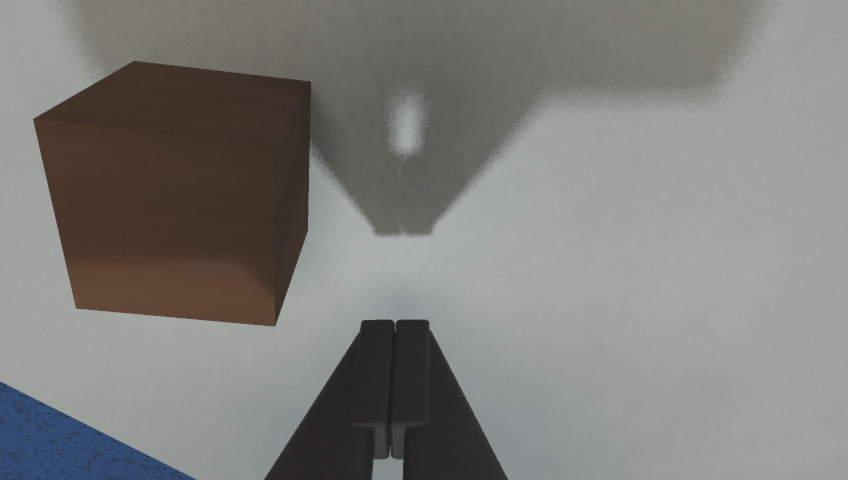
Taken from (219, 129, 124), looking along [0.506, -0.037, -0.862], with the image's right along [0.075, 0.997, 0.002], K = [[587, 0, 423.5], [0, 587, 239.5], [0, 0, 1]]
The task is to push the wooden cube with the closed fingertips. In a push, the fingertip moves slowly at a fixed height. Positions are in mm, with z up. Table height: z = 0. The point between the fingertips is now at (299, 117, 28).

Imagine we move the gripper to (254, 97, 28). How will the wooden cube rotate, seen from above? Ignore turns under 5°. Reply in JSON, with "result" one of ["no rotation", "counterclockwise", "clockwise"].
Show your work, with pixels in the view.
The push goes from (395, 335) to (252, 139).
In the view, it goes mostly up.
The center of mass is at (201, 187). Projected to the push's height, it's at (185, 209).
The push's line passes right of the center of mass.
Pushing up, right of the center of mass, turns it counterclockwise.
Answer: {"result": "counterclockwise"}
